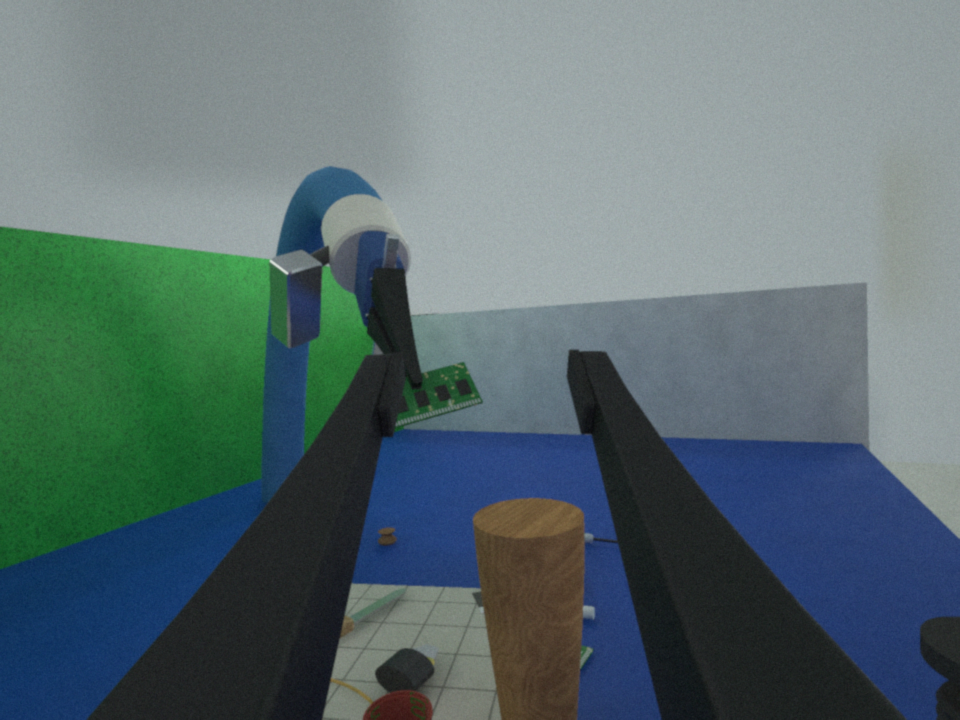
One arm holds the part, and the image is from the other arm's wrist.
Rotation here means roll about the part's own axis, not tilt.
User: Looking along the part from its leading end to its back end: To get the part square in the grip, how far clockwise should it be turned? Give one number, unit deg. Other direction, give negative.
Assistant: 16

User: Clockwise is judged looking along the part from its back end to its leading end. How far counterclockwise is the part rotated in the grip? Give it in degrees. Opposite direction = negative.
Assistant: -16

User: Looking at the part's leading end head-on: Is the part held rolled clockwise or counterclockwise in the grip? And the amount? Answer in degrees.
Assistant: counterclockwise, 16°

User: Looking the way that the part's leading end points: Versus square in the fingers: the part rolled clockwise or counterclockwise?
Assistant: clockwise
